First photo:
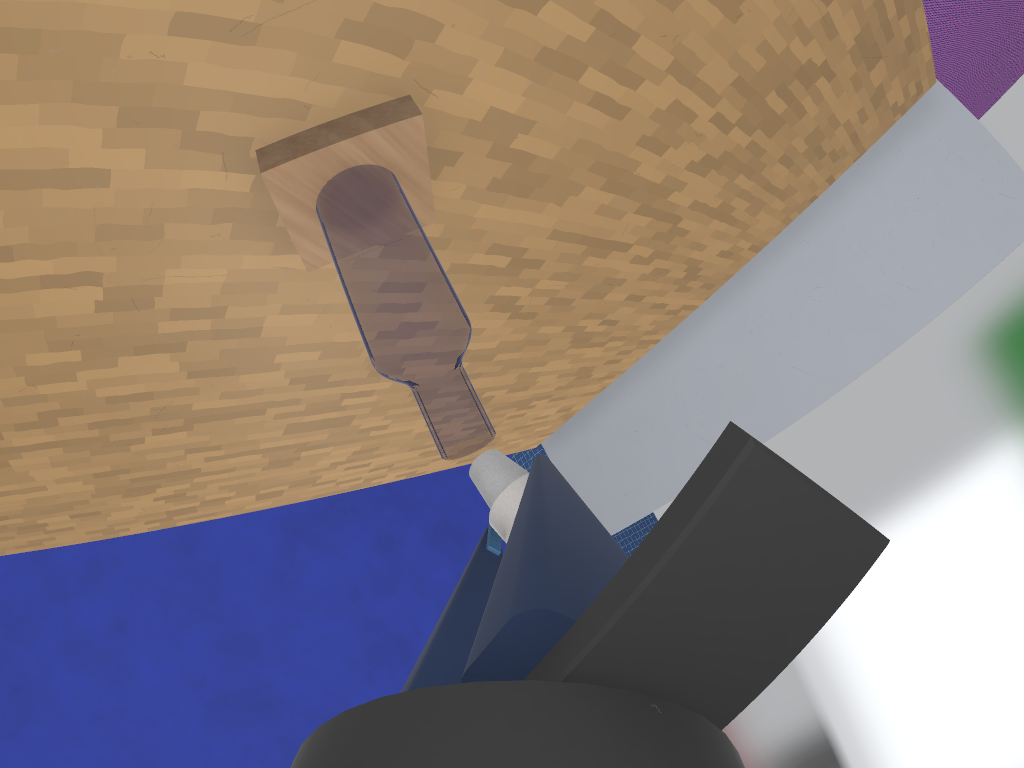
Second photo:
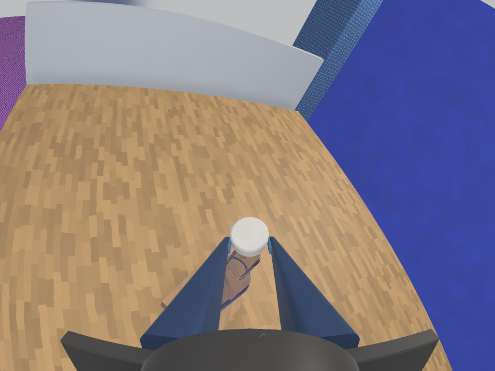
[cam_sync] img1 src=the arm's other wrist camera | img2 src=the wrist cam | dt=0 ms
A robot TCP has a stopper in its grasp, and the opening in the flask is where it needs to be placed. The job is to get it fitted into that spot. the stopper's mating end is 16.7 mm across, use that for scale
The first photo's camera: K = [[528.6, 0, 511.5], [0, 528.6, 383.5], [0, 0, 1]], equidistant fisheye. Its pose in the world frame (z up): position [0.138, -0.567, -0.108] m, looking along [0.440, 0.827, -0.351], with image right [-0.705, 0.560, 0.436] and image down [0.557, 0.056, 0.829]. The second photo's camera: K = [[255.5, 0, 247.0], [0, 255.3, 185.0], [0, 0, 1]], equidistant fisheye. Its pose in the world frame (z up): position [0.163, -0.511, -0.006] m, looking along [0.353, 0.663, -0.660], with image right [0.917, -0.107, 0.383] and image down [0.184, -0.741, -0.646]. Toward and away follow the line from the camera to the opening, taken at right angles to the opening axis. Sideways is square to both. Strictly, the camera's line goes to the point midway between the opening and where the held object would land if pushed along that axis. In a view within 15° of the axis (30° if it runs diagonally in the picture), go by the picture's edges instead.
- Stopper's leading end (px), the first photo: [485, 465]
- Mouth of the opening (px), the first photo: [469, 446]
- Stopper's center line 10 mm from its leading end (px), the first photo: [503, 484]
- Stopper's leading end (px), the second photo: [249, 248]
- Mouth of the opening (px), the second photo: [248, 254]
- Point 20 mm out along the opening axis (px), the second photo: [259, 240]
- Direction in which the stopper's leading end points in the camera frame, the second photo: [0.01, 0.55, 0.84]
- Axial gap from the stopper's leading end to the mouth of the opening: 8.8 mm
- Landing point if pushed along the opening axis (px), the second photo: [244, 254]
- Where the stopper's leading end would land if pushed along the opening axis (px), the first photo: [474, 442]
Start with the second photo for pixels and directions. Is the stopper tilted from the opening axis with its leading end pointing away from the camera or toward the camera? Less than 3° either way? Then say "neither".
Away
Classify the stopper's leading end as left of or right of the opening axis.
Left
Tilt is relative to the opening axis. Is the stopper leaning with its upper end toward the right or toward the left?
Its upper end is leaning toward the left.
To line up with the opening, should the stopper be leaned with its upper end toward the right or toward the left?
Its upper end should be leaned toward the right.
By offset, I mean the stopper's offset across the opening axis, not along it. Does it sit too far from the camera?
No.
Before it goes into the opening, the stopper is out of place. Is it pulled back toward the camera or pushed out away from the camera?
Pulled back
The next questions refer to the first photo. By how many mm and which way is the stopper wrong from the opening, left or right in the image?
2.2 mm right
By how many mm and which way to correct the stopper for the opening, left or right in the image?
2.2 mm left
